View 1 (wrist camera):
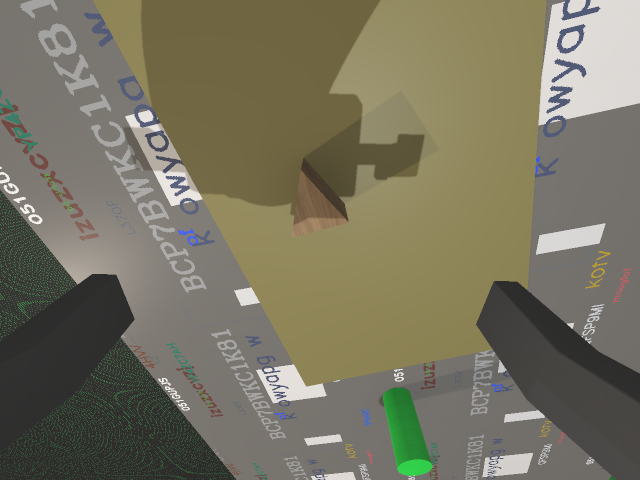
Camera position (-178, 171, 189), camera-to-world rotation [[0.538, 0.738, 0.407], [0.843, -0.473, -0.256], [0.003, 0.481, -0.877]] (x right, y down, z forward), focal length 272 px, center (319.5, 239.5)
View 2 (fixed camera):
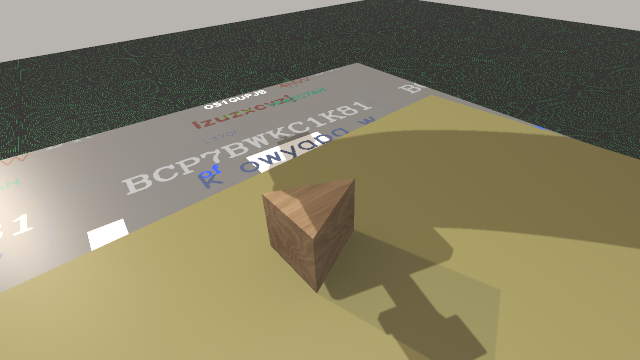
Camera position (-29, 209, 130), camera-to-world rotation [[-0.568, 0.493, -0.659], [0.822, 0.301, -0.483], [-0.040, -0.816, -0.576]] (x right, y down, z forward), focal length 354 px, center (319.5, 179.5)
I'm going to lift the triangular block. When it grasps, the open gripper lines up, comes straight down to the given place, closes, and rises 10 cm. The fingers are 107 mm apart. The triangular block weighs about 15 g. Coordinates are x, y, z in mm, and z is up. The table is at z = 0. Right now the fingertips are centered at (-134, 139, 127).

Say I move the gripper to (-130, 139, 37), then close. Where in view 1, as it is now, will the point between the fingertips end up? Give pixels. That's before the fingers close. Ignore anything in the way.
(316, 203)

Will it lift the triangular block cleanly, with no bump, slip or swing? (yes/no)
no

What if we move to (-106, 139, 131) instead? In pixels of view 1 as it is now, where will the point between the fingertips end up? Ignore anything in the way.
(354, 365)

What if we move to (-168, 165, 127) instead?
(317, 151)

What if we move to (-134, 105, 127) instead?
(222, 342)
